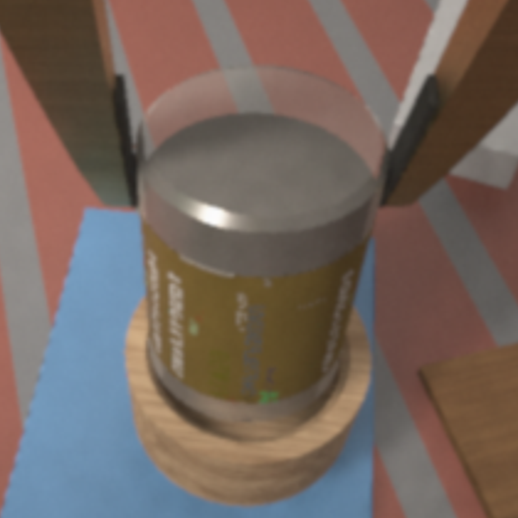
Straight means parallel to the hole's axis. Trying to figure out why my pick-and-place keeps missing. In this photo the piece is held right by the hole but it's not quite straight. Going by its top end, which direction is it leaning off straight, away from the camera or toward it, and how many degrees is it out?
Away from the camera, 5°

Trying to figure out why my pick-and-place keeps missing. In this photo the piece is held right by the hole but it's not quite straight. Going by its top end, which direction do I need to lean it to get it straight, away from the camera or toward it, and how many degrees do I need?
Toward the camera, 5°

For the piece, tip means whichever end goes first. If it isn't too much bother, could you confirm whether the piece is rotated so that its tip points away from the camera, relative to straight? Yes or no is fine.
No

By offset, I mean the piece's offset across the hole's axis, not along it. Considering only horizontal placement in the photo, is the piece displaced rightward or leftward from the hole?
It's displaced leftward.
